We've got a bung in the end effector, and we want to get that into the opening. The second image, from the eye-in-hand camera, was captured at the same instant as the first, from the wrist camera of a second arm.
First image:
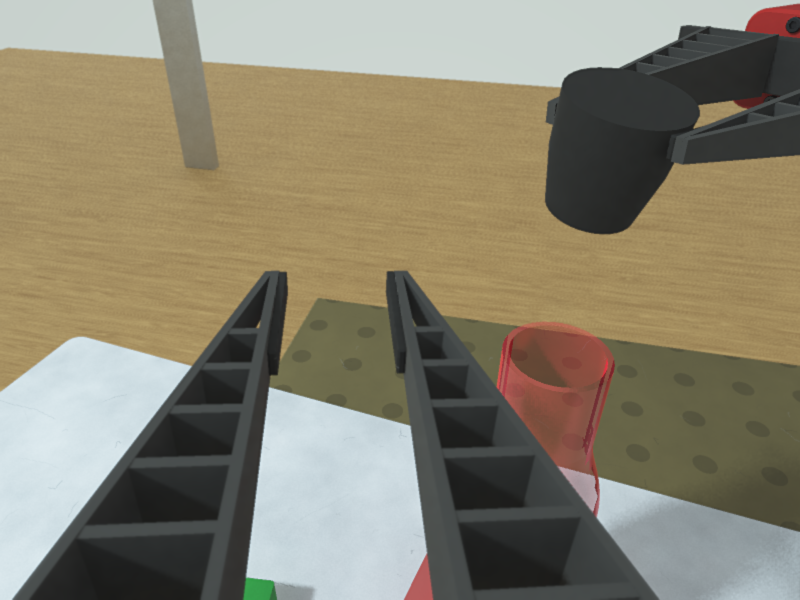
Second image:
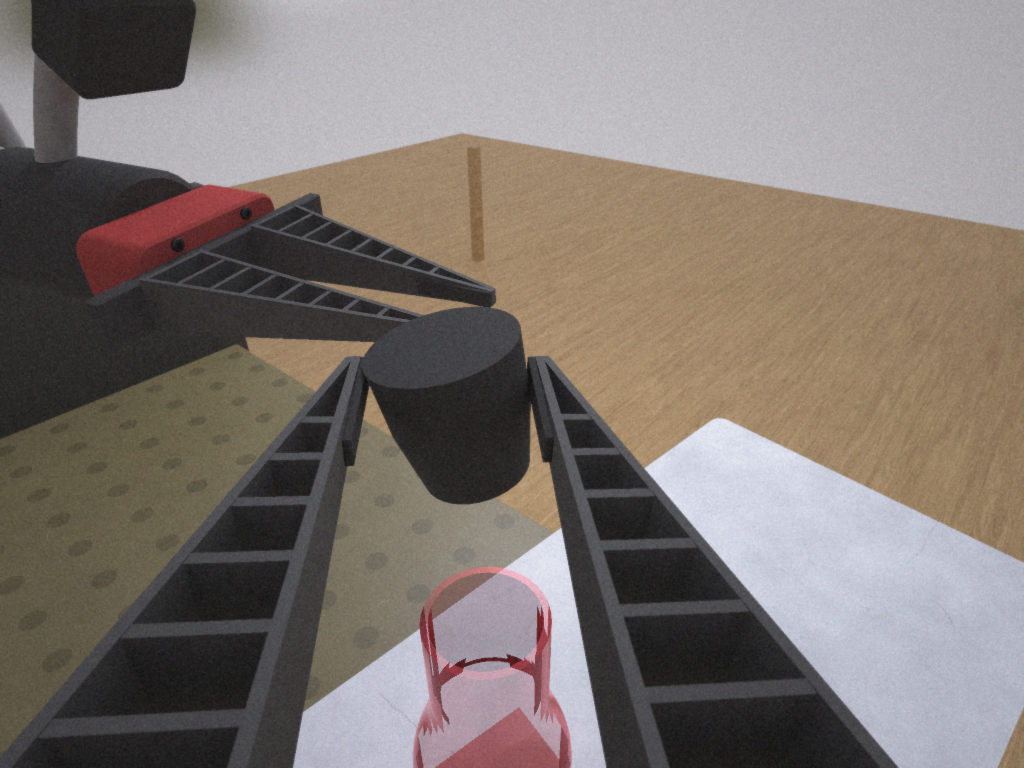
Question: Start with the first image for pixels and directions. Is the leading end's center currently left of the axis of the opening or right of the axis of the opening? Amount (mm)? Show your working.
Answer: Leading end at [588, 206], opening at [557, 354]
Gap along the axis ≈ 53.3 mm
Pushed straight in, it lands at [557, 355]
Its miss has a component of 0.3 px right
Scale that way ≈ 3.18 px/mm
Offset = 0.3 / 3.18 = 0.1 mm
Answer: Right, 0.1 mm
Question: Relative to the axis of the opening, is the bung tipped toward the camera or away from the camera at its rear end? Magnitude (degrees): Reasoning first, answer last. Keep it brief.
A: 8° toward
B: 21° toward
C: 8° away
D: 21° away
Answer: If it were straight, the bung would be seen about 66° from end-on
It's seen about 58° from end-on
Its rear end leans 66 - 58 = 8° toward the camera, so its leading end points away from the camera
Answer: A
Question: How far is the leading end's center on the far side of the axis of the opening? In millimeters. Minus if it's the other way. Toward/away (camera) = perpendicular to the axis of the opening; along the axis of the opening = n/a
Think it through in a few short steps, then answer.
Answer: The first image: leading end at [588, 206], opening at [557, 354]
The second image: leading end at [476, 466], opening at [485, 618]
Let g be the gap along the axis, d the offset away from the first image's camera, and s the offset to the right in the first image
s ≈ 0.1 mm
In the first image it looks 41.7 mm out along the axis: 0.79 g + 0.62 d = 41.7
In the second image it looks 32.4 mm out along the axis: 0.6 g - 0.63 d - 0.49 s = 32.4
Solving: g = 53.3 mm, d = -0.7 mm
Answer: -0.7
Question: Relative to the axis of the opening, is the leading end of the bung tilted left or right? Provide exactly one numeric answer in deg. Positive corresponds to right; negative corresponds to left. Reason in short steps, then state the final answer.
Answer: Leading end at [588, 206]
30 mm back along its center line: [626, 105]
If it were straight, that would be at [612, 97]
The difference has a component of 16.1 px right
At about 4.27 px/mm, that's 16.1 / 4.27 = 3.8 mm
Its rear end leans asin(3.8 / 30) = 7° that way, so its leading end points left
Answer: -7
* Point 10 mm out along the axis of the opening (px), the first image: [562, 330]
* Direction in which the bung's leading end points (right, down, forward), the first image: [-0.09, 0.72, 0.69]
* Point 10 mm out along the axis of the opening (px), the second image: [484, 594]
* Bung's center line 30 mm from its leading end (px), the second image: [444, 353]
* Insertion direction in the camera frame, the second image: [0.01, 0.84, 0.54]
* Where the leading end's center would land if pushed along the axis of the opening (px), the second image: [484, 617]
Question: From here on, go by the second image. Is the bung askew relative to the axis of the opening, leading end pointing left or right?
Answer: Right
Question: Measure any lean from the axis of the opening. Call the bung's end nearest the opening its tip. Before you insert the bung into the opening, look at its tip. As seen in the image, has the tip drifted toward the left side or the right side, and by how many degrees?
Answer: The right side, 10 degrees
